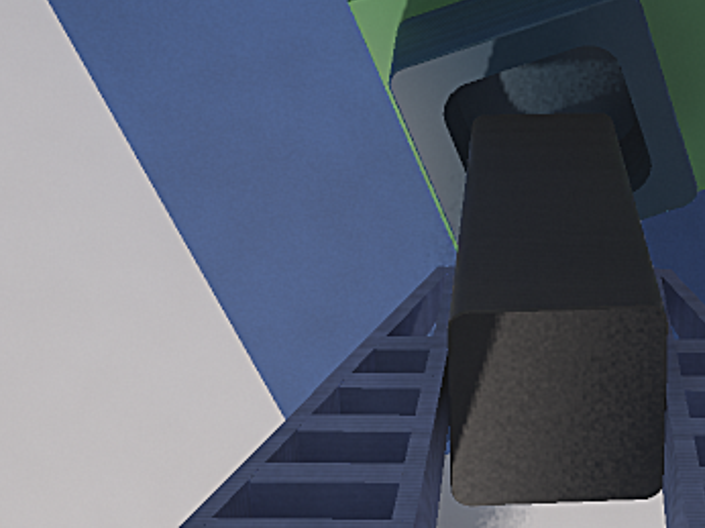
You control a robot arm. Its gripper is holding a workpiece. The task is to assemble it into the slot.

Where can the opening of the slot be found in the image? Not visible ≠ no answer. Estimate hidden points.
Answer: (549, 140)

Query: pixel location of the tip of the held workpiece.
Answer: (543, 180)

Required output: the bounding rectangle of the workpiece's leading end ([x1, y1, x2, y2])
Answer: [471, 112, 613, 246]

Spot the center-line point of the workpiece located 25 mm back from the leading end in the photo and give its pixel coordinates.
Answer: (548, 262)

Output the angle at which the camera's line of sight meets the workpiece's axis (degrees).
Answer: 26

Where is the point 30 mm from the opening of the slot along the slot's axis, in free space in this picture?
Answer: (568, 261)

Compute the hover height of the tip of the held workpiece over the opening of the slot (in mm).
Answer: 6

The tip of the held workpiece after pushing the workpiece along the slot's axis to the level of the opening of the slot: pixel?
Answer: (540, 157)

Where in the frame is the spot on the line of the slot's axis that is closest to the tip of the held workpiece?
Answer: (553, 162)

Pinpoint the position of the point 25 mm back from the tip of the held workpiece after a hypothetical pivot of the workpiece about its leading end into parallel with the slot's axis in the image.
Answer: (557, 288)

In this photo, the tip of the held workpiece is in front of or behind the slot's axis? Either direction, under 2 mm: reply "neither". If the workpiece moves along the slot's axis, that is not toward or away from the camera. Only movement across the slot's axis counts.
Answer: behind

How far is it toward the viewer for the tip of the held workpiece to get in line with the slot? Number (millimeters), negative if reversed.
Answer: +3

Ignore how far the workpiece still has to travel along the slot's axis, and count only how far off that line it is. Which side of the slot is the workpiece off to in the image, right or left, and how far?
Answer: Left, 2 mm

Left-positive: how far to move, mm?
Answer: -2 mm

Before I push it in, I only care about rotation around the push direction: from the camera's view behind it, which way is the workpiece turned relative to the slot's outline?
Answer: Clockwise

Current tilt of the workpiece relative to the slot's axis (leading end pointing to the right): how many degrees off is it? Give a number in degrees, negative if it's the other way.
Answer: +2

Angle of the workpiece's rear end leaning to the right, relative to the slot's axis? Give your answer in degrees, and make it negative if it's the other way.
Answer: -2

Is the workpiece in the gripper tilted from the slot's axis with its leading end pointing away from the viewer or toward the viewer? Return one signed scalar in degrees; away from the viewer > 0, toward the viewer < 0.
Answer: +10

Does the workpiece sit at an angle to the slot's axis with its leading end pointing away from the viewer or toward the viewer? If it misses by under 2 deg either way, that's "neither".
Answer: away
